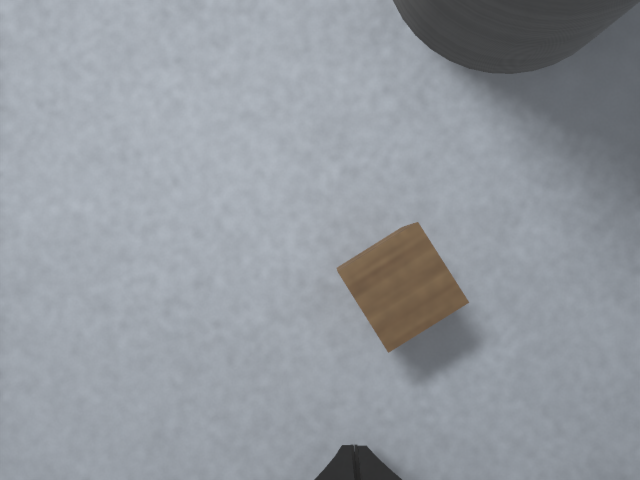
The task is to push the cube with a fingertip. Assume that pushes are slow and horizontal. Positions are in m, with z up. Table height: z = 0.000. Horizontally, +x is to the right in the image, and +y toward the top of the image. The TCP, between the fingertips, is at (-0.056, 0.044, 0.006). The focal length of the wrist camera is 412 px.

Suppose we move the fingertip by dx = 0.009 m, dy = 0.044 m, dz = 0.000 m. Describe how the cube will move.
It slides along with almost no turn.
